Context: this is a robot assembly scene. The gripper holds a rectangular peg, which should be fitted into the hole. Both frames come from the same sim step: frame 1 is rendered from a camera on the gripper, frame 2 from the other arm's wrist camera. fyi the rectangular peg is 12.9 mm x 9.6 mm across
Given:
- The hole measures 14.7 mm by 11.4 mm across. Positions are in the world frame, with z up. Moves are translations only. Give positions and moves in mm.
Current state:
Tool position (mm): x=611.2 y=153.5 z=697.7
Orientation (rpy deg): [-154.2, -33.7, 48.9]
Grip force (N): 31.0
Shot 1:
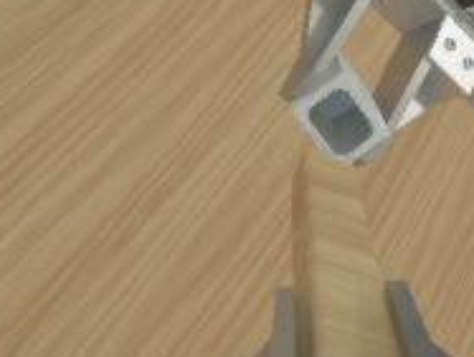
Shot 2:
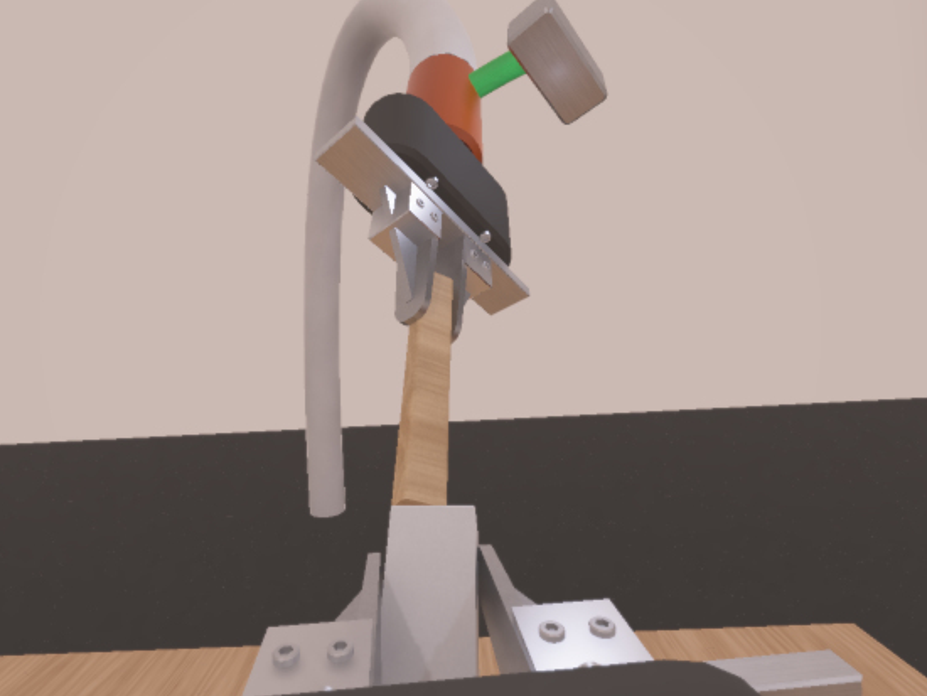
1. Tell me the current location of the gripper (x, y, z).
x=611.2 y=153.5 z=697.7

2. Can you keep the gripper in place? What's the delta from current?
x=0.0 y=0.0 z=0.0
